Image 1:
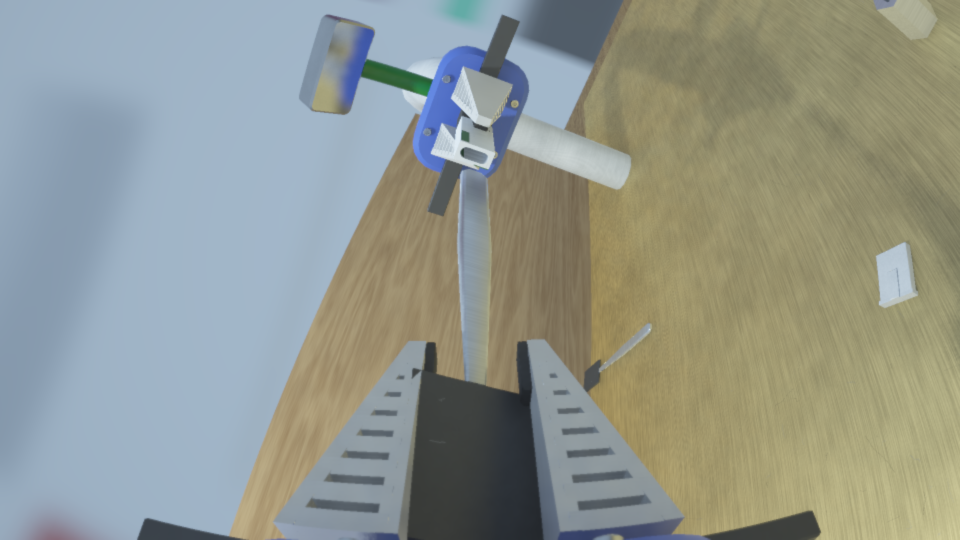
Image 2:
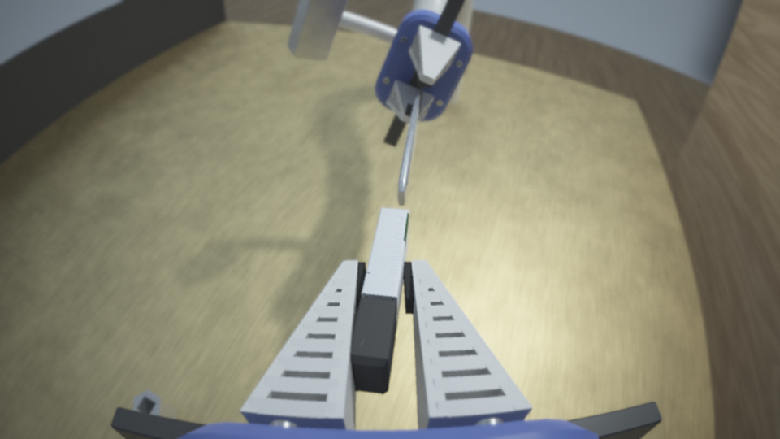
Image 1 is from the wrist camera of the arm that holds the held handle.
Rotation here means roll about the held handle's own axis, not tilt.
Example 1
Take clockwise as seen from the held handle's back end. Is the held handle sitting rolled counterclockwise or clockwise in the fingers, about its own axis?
Clockwise
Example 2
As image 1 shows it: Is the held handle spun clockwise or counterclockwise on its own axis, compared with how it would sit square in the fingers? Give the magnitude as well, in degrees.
21° clockwise
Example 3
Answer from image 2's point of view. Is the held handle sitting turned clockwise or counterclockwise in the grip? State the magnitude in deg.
21° counterclockwise
